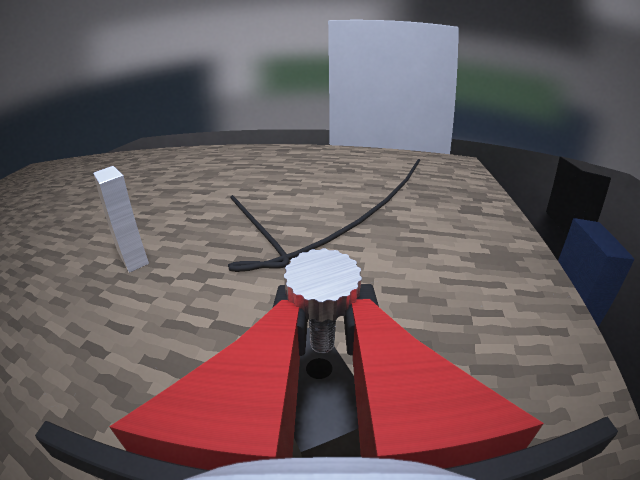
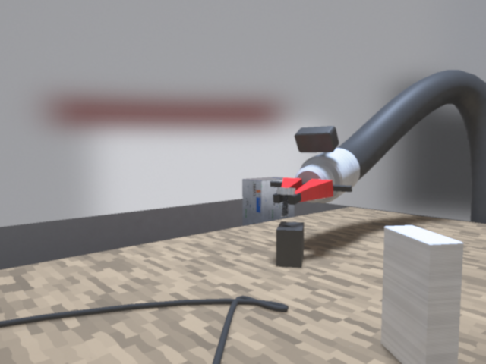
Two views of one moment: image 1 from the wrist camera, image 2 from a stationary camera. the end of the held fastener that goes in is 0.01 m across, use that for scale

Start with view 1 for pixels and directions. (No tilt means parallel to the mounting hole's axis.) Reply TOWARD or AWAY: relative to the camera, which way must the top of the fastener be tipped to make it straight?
AWAY
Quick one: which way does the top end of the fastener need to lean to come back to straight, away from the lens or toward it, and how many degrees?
Away from the lens, 6°
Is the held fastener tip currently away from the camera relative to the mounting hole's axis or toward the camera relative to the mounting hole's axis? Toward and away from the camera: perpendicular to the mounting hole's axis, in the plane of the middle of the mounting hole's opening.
away
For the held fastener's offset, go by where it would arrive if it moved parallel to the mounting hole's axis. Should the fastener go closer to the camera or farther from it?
Closer
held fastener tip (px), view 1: (322, 343)
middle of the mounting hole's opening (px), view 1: (319, 368)
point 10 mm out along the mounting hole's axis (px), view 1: (318, 353)
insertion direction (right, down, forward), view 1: [0.02, 0.86, 0.51]
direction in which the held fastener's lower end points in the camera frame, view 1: [0.00, 0.80, 0.60]
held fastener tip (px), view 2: (284, 216)
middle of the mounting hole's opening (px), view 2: (286, 226)
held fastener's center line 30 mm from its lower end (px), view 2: (285, 193)
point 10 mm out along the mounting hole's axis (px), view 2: (286, 218)
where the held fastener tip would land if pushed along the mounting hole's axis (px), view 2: (284, 226)
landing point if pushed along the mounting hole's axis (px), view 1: (322, 363)
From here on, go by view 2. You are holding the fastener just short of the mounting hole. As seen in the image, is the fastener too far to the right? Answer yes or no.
No
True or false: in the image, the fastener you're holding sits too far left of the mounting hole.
True
